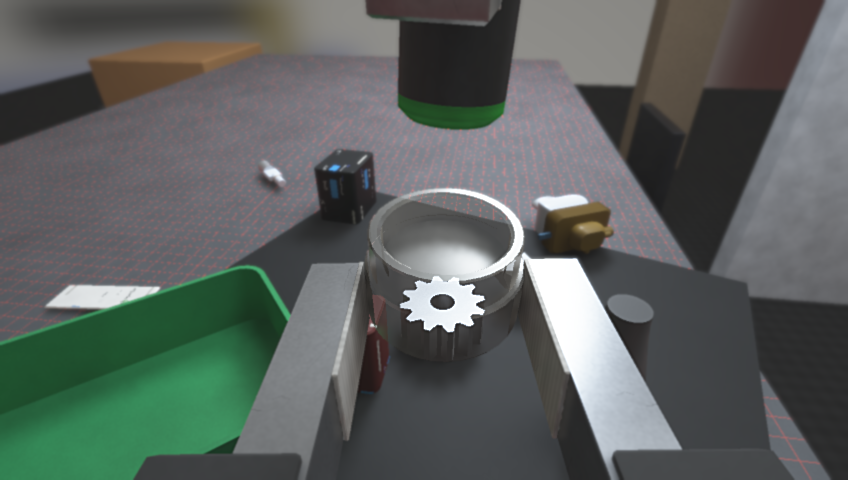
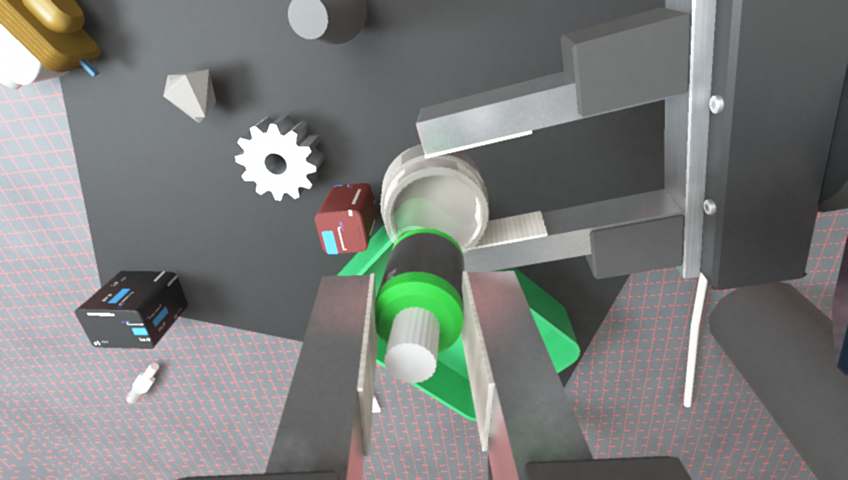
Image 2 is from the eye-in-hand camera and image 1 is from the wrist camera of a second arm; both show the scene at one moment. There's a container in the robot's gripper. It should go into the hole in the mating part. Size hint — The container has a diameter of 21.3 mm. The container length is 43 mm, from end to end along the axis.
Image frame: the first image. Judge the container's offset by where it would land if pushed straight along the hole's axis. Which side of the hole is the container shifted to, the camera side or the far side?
The far side, 4.5 mm.
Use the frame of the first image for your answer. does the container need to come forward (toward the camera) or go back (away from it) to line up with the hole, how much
forward, 4.5 mm
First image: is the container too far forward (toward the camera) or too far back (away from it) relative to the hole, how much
too far back, 4.5 mm
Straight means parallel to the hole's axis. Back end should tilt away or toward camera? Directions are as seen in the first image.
toward
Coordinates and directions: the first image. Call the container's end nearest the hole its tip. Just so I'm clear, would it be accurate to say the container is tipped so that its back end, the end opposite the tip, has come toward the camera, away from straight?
No
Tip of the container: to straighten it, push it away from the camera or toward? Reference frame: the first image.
Away
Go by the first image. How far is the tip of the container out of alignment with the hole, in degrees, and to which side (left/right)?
3 degrees, left
